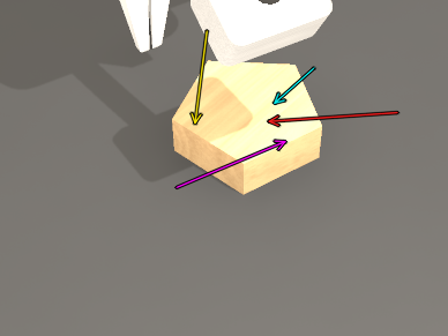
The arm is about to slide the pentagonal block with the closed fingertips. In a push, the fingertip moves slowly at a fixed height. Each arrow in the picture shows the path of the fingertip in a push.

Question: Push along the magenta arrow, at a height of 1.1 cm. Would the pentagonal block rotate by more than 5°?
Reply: Yes.

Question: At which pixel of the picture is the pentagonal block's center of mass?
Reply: (247, 121)

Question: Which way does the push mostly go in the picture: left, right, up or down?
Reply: right

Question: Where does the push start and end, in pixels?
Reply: From (176, 187) to (285, 141)
